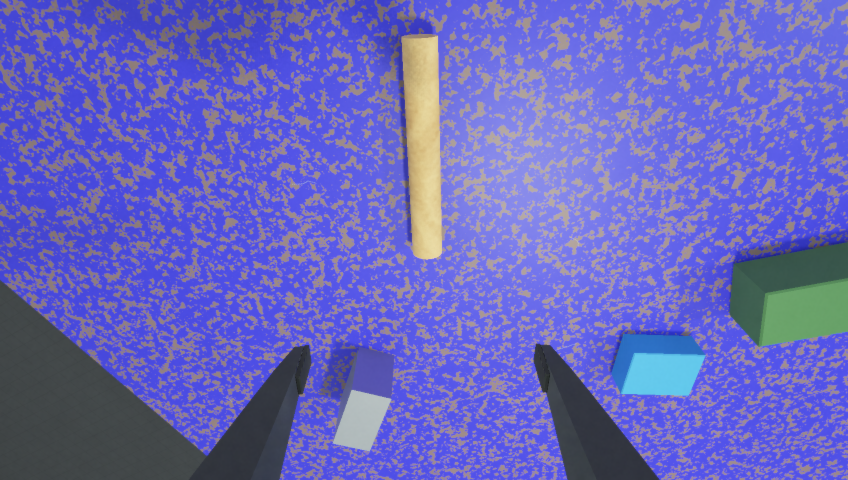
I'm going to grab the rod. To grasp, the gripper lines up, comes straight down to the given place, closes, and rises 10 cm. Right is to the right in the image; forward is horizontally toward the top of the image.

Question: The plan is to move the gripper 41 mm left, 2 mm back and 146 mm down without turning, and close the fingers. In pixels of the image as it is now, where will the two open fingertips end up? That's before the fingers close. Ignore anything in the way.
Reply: [291, 189] and [416, 188]

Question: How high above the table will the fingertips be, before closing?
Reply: 9 mm

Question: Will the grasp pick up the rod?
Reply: No

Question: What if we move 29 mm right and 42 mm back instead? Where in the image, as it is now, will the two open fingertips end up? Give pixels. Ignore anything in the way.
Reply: [399, 439] and [598, 437]

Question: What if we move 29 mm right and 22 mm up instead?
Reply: [395, 404] and [648, 402]

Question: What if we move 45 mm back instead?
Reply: [323, 443] and [521, 442]

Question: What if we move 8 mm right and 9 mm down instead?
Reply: [338, 334] and [551, 333]
